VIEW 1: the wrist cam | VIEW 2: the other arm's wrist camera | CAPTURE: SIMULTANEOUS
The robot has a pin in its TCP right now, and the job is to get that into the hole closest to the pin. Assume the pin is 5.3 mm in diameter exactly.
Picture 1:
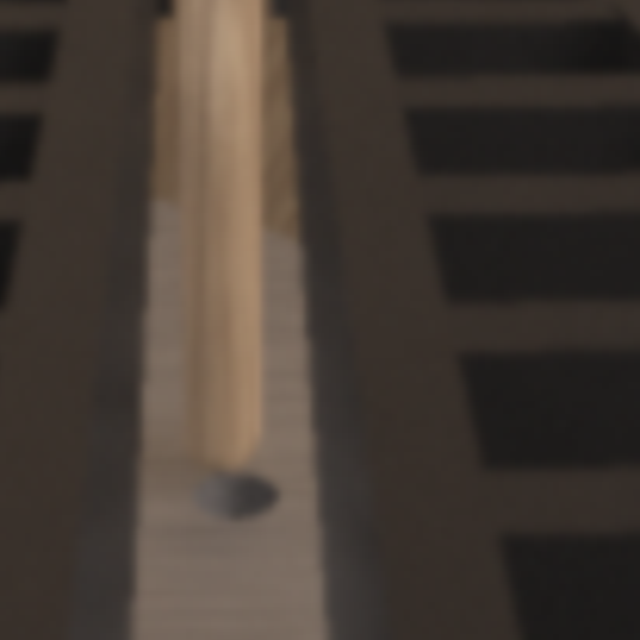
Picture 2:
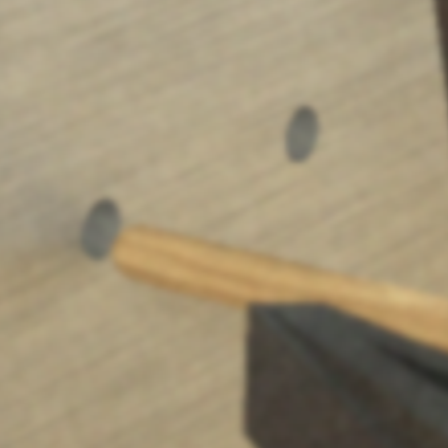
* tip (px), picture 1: (221, 466)
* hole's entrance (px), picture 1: (236, 495)
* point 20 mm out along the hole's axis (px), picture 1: (235, 215)
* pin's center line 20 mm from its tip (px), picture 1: (220, 188)
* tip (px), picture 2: (118, 247)
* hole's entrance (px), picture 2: (101, 229)
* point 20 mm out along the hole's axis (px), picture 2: (286, 275)
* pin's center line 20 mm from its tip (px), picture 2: (303, 294)
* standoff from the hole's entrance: 1.1 mm
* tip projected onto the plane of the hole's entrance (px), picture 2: (108, 245)
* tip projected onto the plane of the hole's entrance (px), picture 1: (221, 481)

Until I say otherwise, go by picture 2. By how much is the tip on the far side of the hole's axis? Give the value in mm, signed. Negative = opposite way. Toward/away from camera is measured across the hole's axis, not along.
1.6

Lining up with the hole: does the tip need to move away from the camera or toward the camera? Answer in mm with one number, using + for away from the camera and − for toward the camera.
-1.6

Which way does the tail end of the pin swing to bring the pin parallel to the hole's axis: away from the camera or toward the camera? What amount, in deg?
0°

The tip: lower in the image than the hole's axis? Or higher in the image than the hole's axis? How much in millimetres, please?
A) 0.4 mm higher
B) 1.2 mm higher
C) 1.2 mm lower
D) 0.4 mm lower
C

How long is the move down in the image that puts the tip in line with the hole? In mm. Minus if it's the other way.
-1.2

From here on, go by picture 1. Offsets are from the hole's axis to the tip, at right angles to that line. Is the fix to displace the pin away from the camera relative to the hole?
No

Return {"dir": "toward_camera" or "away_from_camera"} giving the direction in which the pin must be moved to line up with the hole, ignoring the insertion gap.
{"dir": "toward_camera"}
